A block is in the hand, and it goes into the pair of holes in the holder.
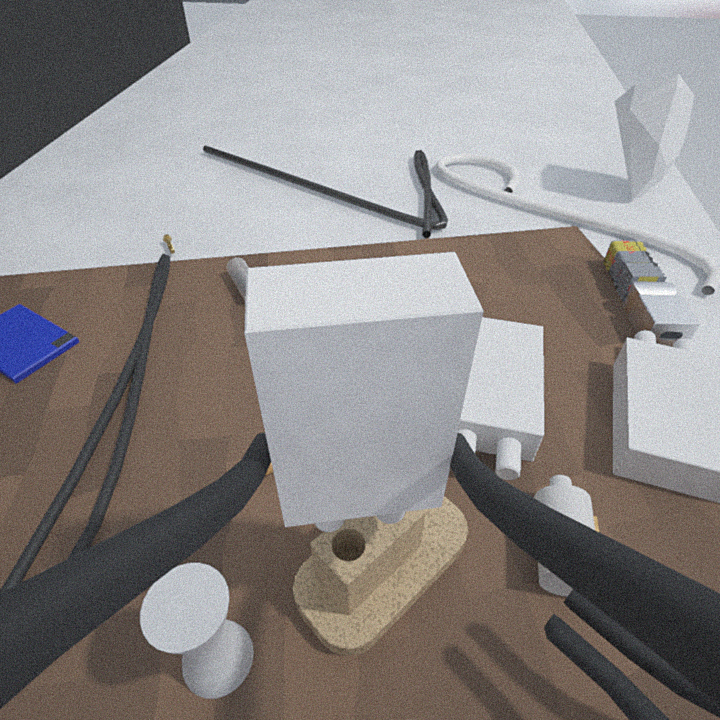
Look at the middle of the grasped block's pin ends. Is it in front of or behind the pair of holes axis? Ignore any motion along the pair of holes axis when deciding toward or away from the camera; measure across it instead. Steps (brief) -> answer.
Leading end at (359, 514), pair of holes at (369, 525)
Gap along the axis ≈ 10.0 mm
Pushed straight in, it lands at (359, 531)
Its miss has a component of 5.9 px toward the viewer
Scale that way ≈ 3.22 px/mm
Offset = 5.9 / 3.22 = 1.8 mm
=> In front
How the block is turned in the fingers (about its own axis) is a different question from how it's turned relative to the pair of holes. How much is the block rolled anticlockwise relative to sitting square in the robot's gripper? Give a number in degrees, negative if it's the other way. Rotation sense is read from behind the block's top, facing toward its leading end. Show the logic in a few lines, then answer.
Across its leading end, its midline runs from (314, 520) to (404, 508)
Square in the fingers, that would run from (314, 514) to (405, 514)
So it's rolled about 8° anticlockwise
=> 8
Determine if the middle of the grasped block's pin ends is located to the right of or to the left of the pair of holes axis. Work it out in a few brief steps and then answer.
Leading end at (359, 514), pair of holes at (369, 525)
Gap along the axis ≈ 10.0 mm
Pushed straight in, it lands at (359, 531)
Its miss has a component of 10.2 px to the left
Scale that way ≈ 3.45 px/mm
Offset = 10.2 / 3.45 = 3.0 mm
=> Left
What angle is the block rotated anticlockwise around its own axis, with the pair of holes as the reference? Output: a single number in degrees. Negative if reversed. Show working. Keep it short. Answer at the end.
Across its leading end, its midline runs from (314, 520) to (404, 508)
Matched to the pair of holes, that would run from (324, 544) to (391, 486)
So it's rolled about 35° clockwise
=> -35
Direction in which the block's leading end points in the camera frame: [0.00, 0.71, 0.70]
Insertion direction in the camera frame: [0.00, 0.71, 0.70]
